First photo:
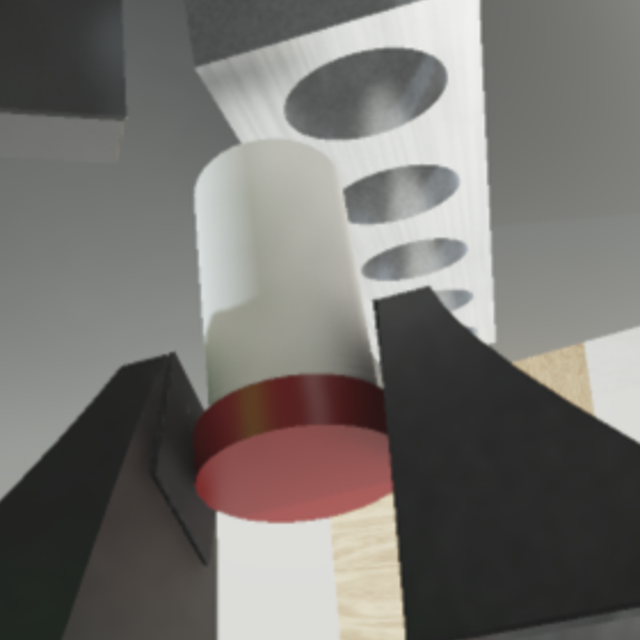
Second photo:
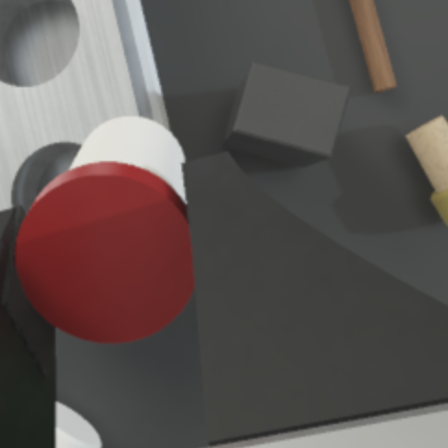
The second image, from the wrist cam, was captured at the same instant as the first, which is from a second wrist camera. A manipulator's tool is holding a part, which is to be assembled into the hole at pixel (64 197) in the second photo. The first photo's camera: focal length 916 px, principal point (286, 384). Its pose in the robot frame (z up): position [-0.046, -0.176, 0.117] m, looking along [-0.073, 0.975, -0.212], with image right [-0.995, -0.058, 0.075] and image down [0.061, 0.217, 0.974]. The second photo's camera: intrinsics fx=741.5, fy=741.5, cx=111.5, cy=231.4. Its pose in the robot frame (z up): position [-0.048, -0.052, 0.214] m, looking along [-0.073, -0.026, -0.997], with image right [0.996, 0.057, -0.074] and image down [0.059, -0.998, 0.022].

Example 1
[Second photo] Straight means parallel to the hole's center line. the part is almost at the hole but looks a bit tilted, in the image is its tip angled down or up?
its tip is angled up.
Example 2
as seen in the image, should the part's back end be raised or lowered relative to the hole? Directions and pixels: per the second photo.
it should be raised.
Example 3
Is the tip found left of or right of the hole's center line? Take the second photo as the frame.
right
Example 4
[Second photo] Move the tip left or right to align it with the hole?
left
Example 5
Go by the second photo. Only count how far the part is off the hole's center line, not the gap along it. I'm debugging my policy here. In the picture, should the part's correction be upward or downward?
Downward
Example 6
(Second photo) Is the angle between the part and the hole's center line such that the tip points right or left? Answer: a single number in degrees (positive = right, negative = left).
-3
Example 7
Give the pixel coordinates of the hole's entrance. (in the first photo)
(365, 97)
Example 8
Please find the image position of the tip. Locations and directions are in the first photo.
(267, 189)
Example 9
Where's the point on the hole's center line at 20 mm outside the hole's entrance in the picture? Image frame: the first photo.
(390, 217)
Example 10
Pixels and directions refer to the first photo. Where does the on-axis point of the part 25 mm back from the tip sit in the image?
(283, 318)
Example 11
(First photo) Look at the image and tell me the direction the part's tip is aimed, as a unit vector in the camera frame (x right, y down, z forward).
[-0.10, -0.84, 0.53]
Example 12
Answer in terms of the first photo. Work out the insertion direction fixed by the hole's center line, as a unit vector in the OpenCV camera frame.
[-0.17, -0.96, 0.23]
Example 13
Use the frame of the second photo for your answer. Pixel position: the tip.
(131, 168)
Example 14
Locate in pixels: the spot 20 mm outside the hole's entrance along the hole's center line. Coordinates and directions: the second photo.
(41, 197)
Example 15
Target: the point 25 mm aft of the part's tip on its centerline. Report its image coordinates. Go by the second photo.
(121, 207)
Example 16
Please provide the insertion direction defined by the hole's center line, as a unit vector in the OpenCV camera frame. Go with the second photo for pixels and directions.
[0.17, -0.04, 0.99]
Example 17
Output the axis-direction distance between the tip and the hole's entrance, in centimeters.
0.96 cm
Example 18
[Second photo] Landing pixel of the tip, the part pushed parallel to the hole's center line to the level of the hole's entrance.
(137, 170)
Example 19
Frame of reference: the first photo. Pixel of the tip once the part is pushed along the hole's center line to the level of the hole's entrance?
(257, 134)
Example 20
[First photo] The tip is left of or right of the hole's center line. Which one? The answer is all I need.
left
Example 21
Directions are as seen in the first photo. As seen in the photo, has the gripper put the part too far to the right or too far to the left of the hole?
It has put it too far to the left.
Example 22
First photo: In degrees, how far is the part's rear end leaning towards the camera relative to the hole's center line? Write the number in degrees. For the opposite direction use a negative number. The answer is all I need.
+19
